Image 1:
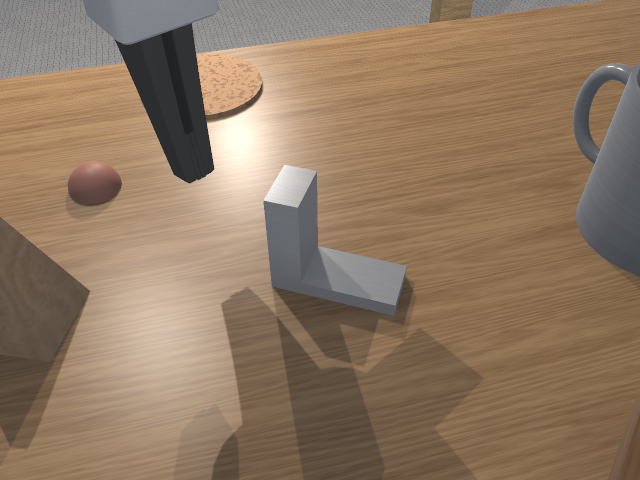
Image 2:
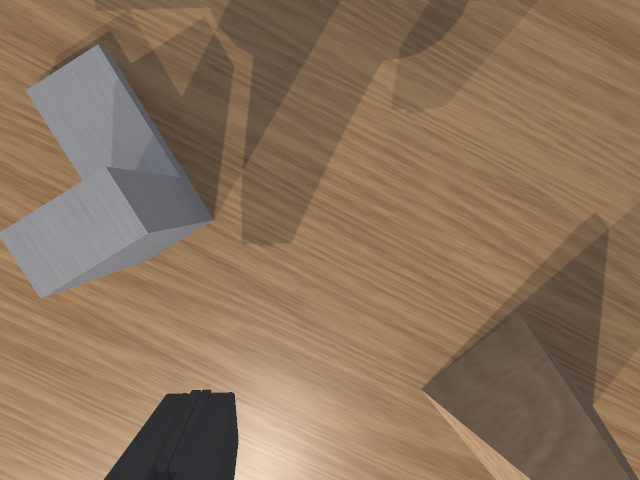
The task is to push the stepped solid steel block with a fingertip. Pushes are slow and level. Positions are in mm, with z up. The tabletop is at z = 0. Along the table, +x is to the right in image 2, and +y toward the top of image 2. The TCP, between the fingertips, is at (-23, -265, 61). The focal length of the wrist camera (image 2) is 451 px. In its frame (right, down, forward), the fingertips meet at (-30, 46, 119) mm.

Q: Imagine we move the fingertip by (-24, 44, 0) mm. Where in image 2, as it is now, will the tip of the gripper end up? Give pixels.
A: (105, 246)

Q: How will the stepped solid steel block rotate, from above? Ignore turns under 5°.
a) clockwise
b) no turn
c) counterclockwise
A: b

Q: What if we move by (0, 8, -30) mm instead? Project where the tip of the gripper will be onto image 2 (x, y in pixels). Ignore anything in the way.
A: (227, 346)

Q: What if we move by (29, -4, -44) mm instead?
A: (316, 366)
